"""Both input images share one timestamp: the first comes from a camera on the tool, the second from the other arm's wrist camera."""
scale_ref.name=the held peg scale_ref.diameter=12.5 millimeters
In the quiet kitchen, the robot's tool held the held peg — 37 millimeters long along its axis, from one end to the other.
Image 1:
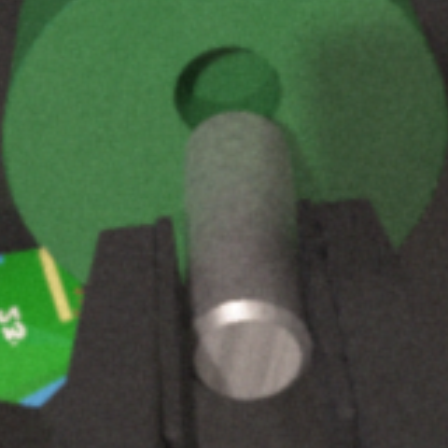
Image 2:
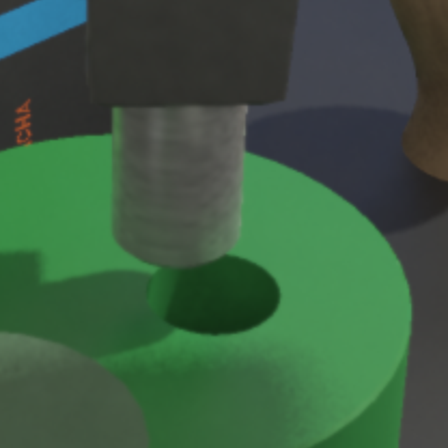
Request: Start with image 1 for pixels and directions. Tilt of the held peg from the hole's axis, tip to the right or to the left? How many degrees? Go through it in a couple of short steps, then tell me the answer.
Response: Tip at (236, 151)
30 mm back along its center line: (245, 313)
If it were straight, that would be at (258, 312)
The difference has a component of 12.8 px to the left
At about 10.01 px/mm, that's 12.8 / 10.01 = 1.3 mm
Its rear end leans asin(1.3 / 30) = 2° that way, so its tip points to the right
Final answer: 2 degrees right
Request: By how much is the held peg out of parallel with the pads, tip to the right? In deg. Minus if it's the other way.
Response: 2
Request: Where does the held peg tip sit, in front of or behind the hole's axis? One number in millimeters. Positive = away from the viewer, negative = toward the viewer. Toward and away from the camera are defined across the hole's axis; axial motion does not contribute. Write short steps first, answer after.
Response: Image 1: tip at (236, 151), hole at (228, 94)
Image 2: tip at (175, 239), hole at (213, 293)
Let g be the gap along the axis, d the offset away from image 1's camera, and s the offset to the right in image 1
s ≈ 0.1 mm
In image 1 it looks 6.9 mm out along the axis: 0.5 g + 0.87 d = 6.9
In image 2 it looks 5.1 mm out along the axis: 0.79 g - 0.09 d - 0.6 s = 5.1
Solving: g = 7.0 mm, d = 3.9 mm
Final answer: 3.9
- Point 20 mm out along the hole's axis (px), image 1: (240, 186)
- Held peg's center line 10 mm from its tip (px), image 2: (178, 151)
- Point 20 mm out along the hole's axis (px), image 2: (220, 124)
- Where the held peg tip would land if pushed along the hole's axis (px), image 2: (173, 295)
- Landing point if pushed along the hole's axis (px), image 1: (232, 122)
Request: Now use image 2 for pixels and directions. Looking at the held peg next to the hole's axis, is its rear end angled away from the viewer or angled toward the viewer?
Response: Away
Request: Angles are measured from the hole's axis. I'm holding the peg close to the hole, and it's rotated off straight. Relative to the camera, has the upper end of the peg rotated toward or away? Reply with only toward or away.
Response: away
